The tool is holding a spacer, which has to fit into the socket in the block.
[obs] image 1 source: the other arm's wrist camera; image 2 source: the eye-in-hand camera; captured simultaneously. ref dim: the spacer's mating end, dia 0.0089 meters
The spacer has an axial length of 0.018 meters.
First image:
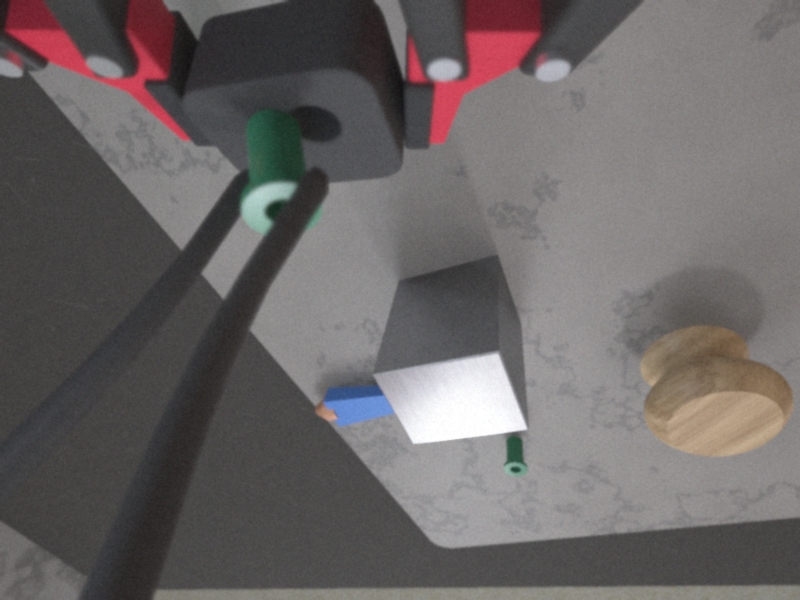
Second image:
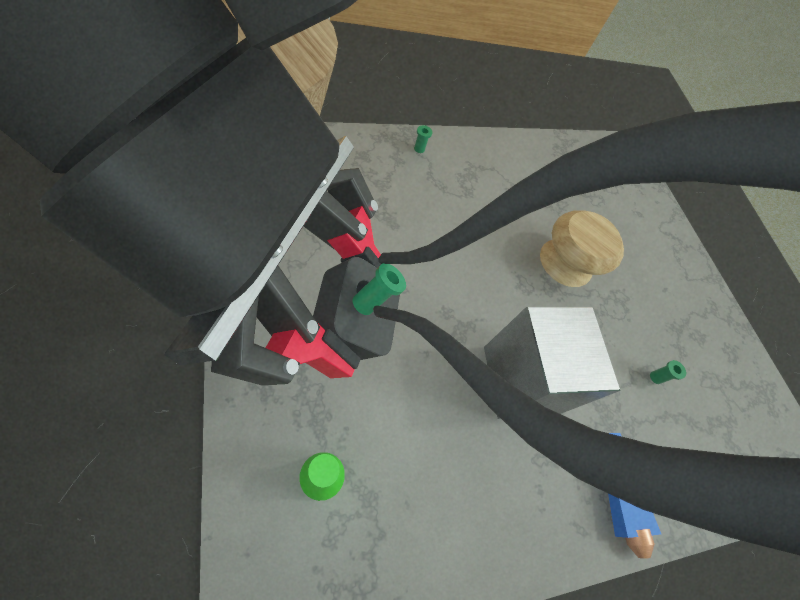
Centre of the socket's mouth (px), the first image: (314,125)
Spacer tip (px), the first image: (273,131)
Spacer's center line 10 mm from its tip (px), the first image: (278,174)
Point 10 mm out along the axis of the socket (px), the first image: (307,176)
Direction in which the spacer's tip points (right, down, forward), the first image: [-0.20, -0.86, 0.47]
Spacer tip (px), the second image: (362,304)
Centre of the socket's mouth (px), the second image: (366,291)
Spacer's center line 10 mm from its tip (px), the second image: (378,290)
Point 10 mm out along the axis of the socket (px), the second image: (384,285)
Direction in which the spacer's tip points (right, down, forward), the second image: [-0.63, 0.53, 0.57]
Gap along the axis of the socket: 2 mm
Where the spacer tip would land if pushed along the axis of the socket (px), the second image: (359,305)
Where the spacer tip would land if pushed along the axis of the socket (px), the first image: (275,123)
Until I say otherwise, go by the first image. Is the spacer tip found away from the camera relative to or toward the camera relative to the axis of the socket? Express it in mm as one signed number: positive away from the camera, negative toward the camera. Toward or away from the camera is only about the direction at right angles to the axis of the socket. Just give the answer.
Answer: 2
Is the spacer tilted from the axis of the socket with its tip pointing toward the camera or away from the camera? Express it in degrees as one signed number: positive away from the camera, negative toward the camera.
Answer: 15
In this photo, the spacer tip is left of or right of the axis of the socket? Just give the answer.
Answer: Left
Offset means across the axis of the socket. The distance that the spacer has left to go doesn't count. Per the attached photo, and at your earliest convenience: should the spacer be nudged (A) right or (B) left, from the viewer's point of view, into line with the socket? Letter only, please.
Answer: A
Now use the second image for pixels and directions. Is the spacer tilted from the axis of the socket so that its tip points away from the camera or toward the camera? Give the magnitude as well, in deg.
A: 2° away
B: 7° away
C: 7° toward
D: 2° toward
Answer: C
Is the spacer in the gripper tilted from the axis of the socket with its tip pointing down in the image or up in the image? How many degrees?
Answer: 18° down
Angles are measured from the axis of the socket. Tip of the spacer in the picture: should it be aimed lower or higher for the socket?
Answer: higher
